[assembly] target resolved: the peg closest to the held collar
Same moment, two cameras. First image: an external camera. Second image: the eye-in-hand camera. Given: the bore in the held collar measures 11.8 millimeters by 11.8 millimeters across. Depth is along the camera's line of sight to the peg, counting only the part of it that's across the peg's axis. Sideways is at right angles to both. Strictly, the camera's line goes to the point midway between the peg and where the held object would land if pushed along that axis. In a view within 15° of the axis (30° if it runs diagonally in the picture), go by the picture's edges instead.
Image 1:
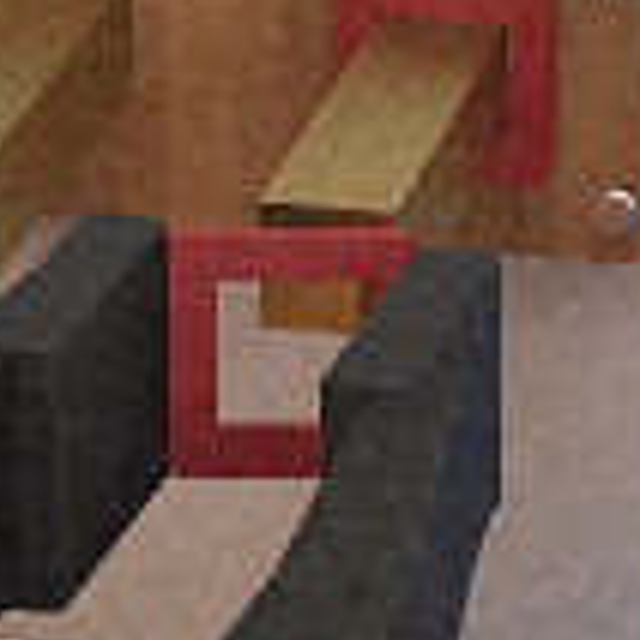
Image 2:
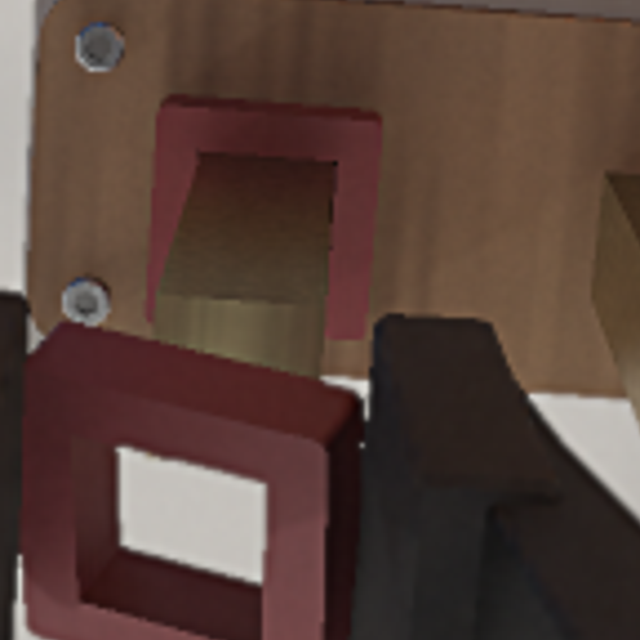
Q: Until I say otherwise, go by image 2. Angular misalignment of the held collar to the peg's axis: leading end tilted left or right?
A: right
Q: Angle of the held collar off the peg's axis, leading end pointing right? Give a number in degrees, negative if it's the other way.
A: +18
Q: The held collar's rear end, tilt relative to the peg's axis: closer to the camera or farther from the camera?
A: farther
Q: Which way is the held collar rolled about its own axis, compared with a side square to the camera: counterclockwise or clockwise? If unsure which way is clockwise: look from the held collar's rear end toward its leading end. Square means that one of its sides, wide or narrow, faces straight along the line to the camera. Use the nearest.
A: counterclockwise
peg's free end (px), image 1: [328, 270]
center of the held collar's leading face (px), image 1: [283, 348]
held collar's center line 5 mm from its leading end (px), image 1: [292, 355]
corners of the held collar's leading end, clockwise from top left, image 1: [160, 229], [406, 229], [404, 466], [160, 469]
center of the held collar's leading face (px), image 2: [210, 488]
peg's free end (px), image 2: [235, 383]
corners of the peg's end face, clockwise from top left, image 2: [155, 294], [327, 307], [314, 471], [145, 458]
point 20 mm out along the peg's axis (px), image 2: [218, 485]
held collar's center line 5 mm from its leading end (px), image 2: [173, 536]
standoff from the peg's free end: 19 mm
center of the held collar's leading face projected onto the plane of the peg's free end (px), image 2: [227, 393]
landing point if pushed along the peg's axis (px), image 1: [334, 263]
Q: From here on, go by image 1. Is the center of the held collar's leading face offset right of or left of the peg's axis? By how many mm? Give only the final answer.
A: 0 mm
